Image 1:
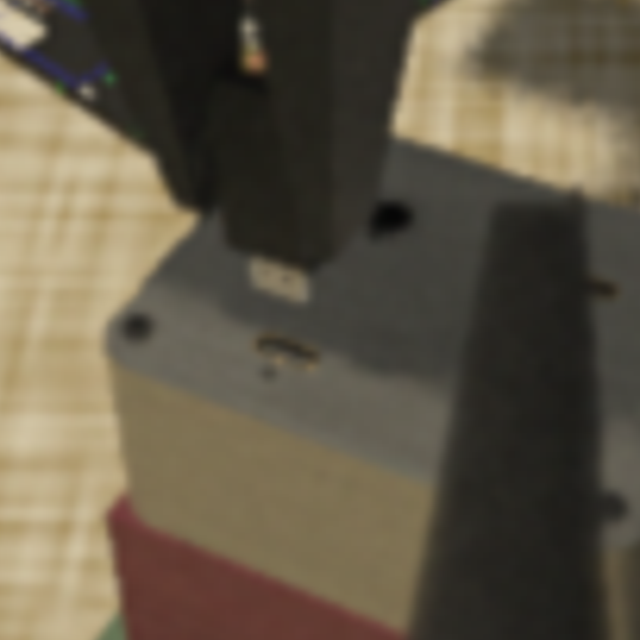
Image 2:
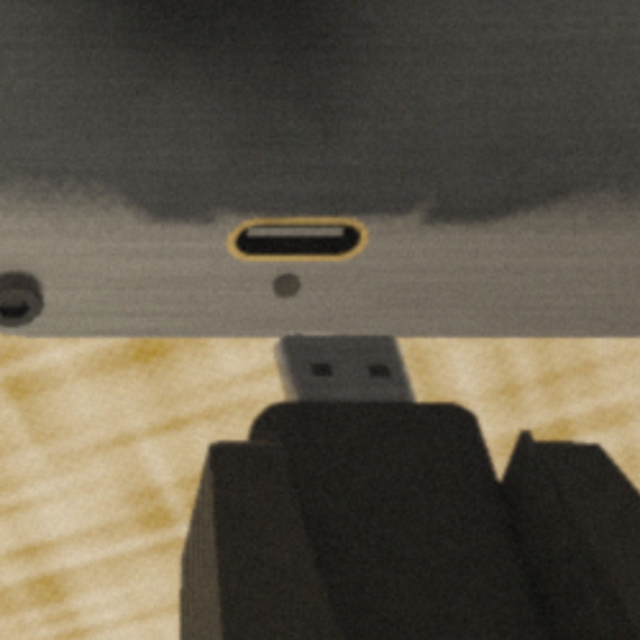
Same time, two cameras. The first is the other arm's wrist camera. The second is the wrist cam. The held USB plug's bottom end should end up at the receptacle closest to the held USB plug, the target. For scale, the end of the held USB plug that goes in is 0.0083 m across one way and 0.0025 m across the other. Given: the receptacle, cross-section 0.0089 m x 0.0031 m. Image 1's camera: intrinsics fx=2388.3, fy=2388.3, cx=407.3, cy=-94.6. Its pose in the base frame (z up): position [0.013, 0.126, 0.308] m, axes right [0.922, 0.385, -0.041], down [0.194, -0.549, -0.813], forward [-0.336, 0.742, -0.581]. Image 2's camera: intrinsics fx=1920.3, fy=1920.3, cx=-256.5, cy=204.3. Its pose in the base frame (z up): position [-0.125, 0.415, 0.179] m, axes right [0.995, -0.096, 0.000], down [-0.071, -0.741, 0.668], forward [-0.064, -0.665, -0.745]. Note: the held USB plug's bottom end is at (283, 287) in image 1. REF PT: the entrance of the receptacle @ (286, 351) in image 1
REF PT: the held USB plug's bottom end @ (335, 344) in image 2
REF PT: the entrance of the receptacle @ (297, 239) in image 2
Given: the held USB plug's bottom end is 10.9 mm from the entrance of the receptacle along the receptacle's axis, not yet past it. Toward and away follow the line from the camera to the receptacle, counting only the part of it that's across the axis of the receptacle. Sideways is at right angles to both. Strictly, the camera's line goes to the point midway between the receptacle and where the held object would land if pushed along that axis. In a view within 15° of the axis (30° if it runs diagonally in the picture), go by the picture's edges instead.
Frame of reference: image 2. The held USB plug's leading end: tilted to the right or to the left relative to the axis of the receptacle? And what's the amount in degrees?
1 deg right
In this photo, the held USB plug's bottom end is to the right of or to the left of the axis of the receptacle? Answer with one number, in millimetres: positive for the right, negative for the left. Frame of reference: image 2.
+0.3
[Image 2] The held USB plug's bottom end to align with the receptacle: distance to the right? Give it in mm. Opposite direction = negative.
-0.3
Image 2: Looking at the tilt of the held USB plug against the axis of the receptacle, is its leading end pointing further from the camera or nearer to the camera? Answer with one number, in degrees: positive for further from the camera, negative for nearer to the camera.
-2
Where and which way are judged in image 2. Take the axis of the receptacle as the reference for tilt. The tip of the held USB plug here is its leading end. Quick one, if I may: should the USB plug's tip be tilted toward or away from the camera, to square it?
Away
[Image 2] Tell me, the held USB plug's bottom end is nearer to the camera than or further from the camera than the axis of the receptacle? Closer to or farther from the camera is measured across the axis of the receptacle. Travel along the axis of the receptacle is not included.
Nearer
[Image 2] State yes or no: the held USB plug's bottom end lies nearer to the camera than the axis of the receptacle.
Yes
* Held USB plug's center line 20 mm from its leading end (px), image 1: (267, 174)
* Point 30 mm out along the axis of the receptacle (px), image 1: (269, 179)
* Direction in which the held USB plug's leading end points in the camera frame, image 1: [0.07, 0.80, 0.60]
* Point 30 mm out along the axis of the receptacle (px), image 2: (407, 588)
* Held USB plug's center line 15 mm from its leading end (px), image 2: (387, 531)
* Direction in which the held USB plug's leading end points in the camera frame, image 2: [0.01, -0.69, 0.72]
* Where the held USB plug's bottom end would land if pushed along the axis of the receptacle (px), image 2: (299, 232)
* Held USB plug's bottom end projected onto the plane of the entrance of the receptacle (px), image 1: (289, 347)
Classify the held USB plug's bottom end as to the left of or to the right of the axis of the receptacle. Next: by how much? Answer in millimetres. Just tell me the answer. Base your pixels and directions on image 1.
0.4 mm right
